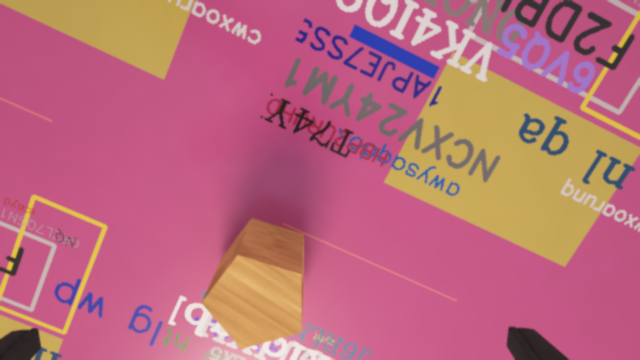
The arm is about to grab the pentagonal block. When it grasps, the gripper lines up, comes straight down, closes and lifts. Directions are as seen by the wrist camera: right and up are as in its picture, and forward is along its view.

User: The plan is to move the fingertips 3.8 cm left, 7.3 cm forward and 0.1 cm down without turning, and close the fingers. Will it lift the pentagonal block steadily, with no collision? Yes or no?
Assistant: Yes

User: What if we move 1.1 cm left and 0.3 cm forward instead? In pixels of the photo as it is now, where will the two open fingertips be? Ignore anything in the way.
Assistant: [0, 333] and [453, 331]

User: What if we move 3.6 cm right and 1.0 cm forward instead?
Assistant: [207, 324] and [633, 322]

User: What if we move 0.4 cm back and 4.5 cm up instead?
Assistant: [31, 141] and [513, 141]
